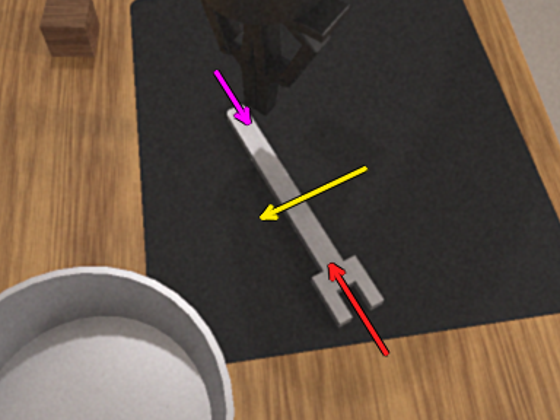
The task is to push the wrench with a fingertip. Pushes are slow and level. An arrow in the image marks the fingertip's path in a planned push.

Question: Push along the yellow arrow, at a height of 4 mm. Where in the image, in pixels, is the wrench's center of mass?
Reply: (297, 212)

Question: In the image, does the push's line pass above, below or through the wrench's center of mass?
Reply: Above it

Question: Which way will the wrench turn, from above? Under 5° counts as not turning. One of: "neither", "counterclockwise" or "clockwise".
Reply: counterclockwise
